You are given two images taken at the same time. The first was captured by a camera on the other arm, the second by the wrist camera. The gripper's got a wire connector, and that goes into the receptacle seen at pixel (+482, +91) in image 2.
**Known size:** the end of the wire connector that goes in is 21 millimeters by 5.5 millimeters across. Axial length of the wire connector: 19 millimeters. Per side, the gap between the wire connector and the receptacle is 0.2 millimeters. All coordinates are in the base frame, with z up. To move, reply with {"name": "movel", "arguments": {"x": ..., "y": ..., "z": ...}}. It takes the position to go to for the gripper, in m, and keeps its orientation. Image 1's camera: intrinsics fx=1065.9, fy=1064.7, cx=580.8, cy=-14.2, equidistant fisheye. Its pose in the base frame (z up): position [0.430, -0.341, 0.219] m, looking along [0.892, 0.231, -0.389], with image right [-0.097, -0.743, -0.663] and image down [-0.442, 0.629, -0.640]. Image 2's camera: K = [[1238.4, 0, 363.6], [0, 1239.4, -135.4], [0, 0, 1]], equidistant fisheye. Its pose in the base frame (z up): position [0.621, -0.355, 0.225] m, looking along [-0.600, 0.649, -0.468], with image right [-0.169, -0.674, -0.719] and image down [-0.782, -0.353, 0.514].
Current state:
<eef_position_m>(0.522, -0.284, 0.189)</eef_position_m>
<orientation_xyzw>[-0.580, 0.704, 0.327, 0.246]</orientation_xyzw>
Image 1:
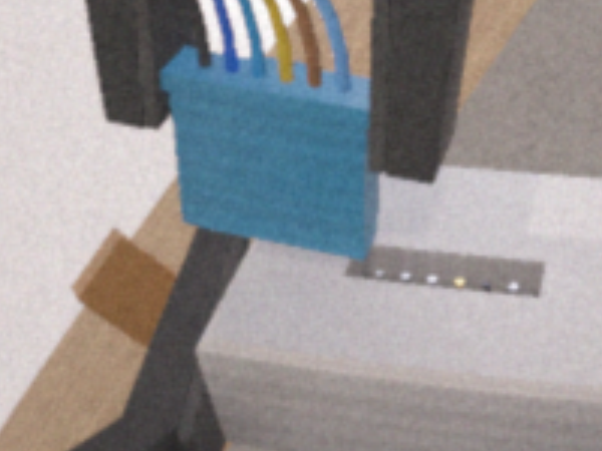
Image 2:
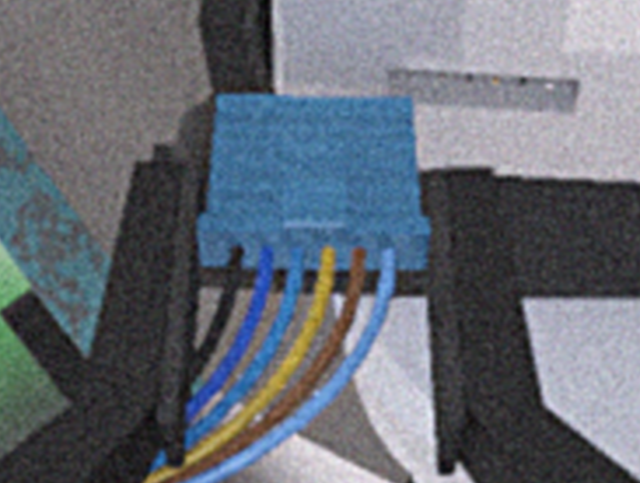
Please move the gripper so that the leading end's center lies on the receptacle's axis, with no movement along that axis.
{"name": "movel", "arguments": {"x": 0.519, "y": -0.297, "z": 0.177}}
